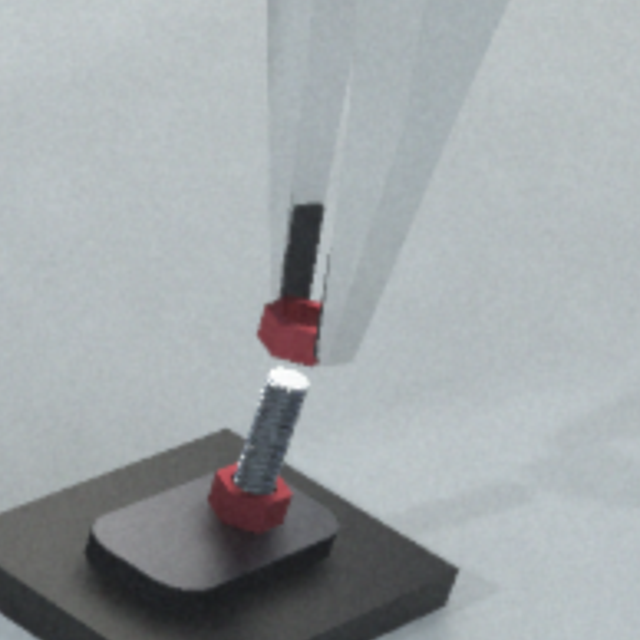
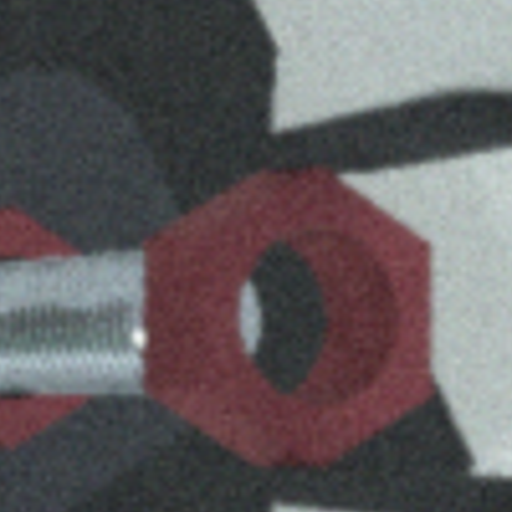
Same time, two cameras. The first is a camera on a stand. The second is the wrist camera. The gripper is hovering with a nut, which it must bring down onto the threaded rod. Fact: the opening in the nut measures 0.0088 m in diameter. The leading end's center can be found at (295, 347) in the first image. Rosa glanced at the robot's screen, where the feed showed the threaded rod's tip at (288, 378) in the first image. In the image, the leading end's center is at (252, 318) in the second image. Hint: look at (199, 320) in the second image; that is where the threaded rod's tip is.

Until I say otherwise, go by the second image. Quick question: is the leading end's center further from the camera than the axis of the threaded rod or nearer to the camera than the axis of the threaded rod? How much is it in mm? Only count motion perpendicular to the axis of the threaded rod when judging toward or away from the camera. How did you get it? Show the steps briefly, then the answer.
The second image: leading end at (252, 318), threaded rod at (199, 320)
The first image: leading end at (295, 347), threaded rod at (288, 378)
Let g be the gap along the axis, d the offset away from the second image's camera, and s the offset downward in the second image
s ≈ 0.0 mm
In the second image it looks 2.7 mm out along the axis: 0.51 g + 0.86 d = 2.7
In the first image it looks 5.7 mm out along the axis: 0.9 g + 0.24 d - 0.36 s = 5.7
Solving: g = 6.5 mm, d = -0.7 mm
=> 0.7 mm nearer
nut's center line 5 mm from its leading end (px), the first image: (302, 323)
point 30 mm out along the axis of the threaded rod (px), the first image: (337, 231)
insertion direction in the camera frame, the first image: [-0.17, 0.81, 0.56]
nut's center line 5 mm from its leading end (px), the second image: (301, 316)
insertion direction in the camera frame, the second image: [-0.40, 0.07, 0.91]
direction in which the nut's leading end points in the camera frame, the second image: [-0.36, 0.07, 0.93]
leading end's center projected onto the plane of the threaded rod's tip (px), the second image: (188, 320)
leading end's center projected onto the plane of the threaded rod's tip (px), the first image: (285, 378)
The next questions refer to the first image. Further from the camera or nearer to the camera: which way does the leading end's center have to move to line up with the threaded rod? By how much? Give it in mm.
0.3 mm further
